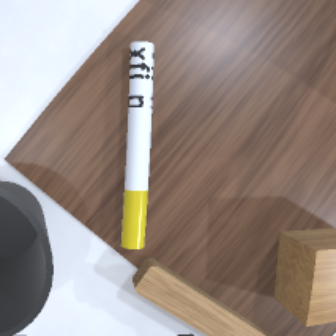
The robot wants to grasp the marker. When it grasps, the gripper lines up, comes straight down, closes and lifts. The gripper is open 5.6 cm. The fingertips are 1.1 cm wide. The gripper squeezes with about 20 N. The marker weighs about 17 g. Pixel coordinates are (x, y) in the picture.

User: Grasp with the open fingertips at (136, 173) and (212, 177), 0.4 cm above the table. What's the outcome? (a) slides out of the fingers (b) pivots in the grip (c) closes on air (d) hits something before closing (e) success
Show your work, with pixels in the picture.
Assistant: Way in: a finger hits the marker at (138, 168).
Answer: d
